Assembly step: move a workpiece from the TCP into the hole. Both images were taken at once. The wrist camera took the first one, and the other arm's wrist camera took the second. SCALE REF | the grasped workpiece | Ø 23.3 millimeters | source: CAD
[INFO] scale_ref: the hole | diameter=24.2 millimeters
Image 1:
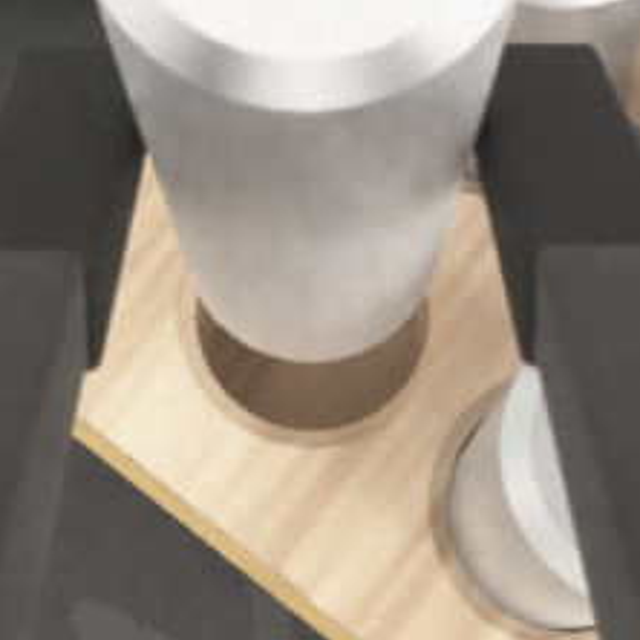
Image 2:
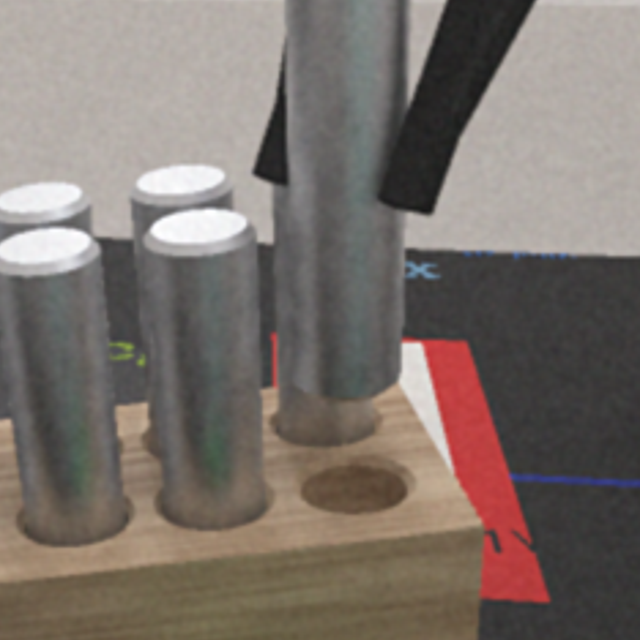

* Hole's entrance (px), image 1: [312, 309]
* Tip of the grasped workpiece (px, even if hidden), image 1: [311, 236]
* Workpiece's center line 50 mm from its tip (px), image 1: [309, 107]
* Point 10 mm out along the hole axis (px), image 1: [312, 294]
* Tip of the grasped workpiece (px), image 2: [346, 382]
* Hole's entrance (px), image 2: [353, 483]
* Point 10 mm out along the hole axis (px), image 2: [354, 444]
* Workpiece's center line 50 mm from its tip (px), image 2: [347, 154]
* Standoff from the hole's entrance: 26.5 mm
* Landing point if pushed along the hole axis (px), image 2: [345, 487]
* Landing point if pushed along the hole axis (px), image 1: [312, 283]
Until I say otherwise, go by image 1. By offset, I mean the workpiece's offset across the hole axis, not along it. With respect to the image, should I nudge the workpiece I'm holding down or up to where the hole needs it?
down
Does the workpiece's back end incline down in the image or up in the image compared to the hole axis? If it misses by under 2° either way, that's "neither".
neither
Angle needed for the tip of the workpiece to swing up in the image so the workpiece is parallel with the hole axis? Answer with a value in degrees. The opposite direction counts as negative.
0
